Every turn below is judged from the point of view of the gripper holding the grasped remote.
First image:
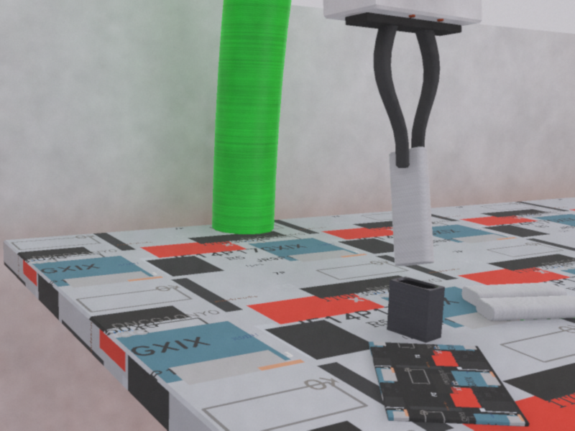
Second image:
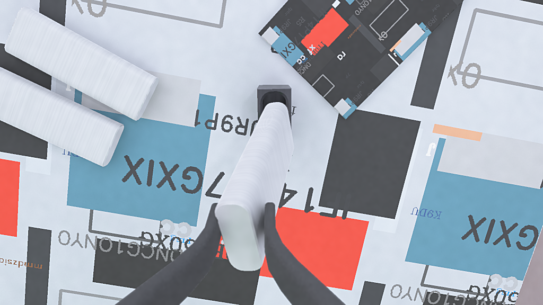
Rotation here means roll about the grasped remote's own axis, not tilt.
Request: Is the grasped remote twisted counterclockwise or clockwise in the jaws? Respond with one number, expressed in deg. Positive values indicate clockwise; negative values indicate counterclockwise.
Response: -10
